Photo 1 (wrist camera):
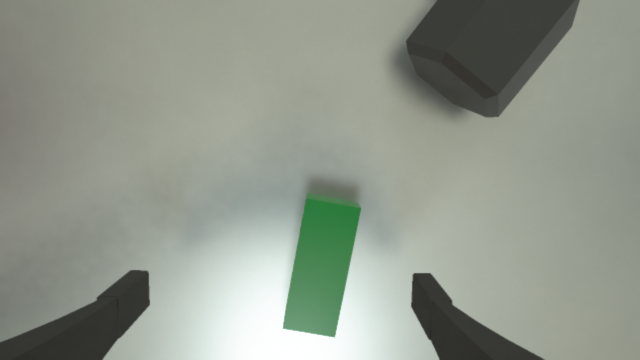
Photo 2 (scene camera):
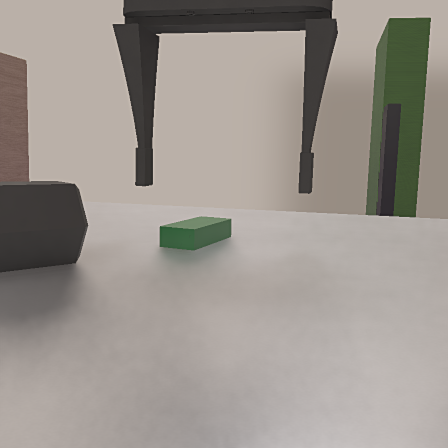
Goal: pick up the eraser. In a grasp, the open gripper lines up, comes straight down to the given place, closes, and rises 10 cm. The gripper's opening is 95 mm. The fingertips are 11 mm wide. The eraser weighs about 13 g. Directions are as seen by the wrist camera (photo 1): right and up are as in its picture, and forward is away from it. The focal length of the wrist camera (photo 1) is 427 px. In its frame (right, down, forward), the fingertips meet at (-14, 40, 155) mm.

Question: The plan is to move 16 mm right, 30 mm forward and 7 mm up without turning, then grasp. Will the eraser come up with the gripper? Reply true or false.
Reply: true

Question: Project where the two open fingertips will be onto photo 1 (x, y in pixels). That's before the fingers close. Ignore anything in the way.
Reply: (215, 254) and (433, 256)

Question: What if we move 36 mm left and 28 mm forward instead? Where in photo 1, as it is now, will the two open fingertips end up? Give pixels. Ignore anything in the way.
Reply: (90, 271) and (313, 273)
